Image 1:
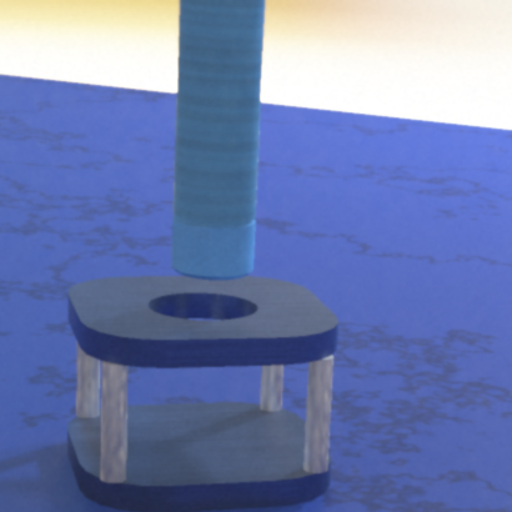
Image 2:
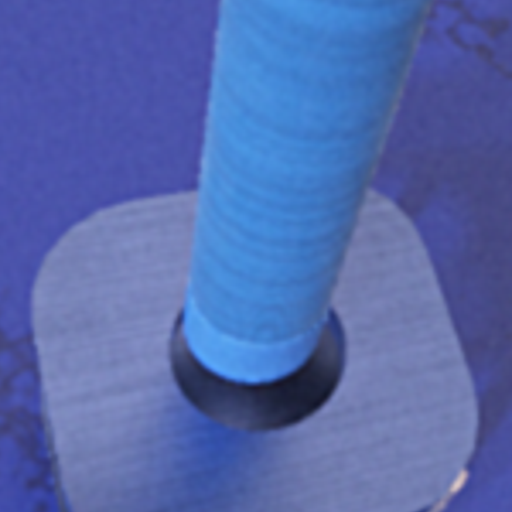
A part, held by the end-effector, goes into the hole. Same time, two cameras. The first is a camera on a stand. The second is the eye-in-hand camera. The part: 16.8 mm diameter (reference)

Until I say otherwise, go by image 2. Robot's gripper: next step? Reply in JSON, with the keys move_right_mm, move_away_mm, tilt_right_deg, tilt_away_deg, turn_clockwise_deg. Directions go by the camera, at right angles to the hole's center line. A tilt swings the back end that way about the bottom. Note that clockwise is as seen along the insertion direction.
{"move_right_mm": 1.7, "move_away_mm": 0.1, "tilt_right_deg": 1, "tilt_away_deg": 0, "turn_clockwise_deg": 0}
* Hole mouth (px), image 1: (203, 306)
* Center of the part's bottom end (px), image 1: (212, 271)
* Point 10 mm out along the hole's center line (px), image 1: (204, 259)
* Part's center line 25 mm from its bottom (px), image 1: (216, 151)
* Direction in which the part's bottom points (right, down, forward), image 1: [-0.07, 0.95, 0.29]
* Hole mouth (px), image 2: (260, 348)
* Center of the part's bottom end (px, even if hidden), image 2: (253, 322)
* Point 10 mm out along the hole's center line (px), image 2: (269, 316)
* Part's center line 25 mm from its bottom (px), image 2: (275, 224)
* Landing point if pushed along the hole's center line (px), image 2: (247, 346)
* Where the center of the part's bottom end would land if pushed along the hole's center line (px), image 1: (211, 306)
